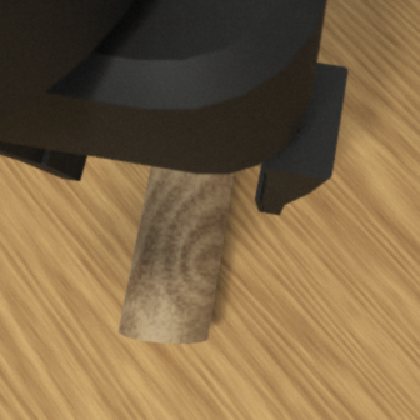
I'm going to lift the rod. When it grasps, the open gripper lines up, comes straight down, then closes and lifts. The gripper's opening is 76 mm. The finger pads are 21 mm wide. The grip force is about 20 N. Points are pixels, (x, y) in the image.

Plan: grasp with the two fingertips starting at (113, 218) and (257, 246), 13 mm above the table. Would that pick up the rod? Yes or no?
Yes
